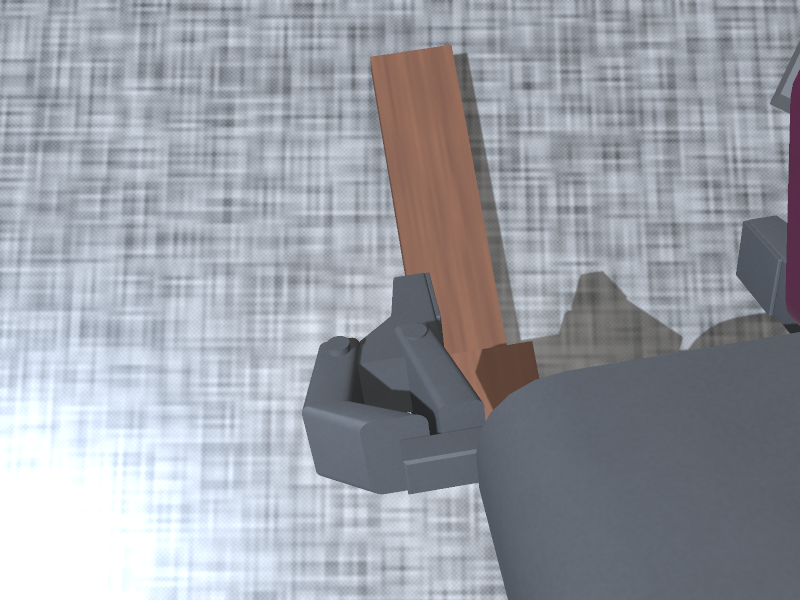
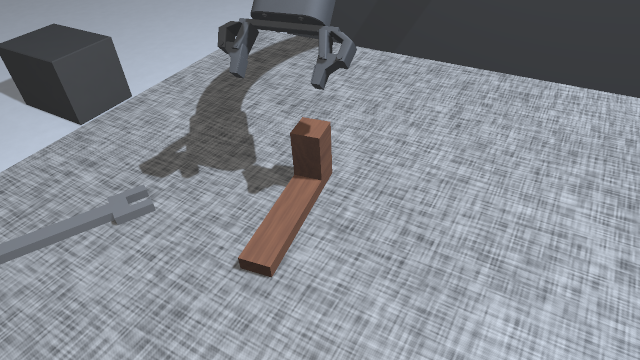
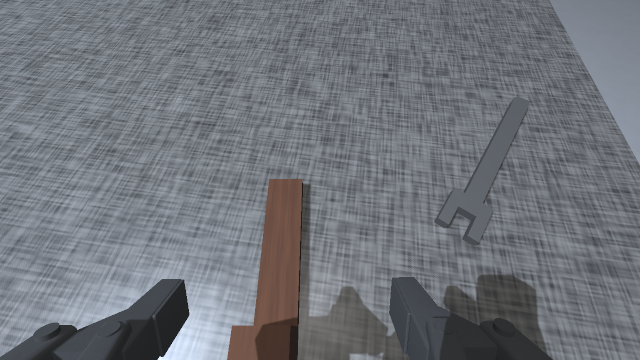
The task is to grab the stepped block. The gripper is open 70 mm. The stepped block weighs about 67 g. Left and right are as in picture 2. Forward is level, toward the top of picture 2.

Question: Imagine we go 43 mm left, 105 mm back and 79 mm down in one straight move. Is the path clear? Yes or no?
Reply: Yes
